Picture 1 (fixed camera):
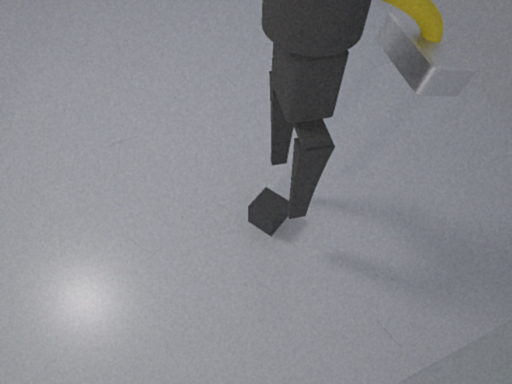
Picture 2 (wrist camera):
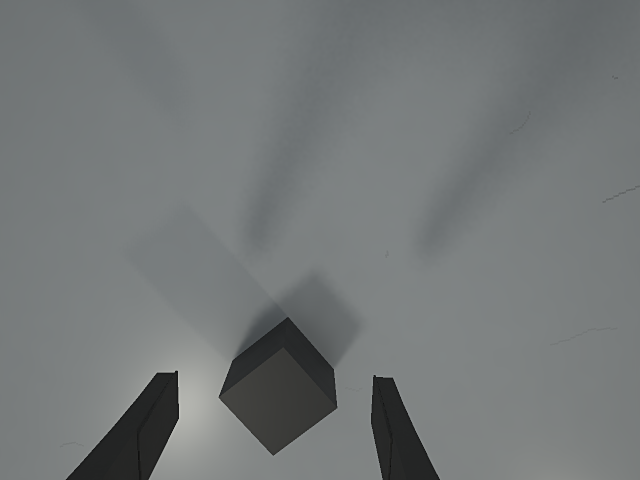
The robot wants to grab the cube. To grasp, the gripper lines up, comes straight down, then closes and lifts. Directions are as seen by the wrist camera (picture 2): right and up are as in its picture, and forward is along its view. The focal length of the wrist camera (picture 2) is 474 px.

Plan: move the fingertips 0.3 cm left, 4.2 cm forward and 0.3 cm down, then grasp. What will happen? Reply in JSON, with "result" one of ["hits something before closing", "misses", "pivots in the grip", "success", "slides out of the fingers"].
{"result": "success"}
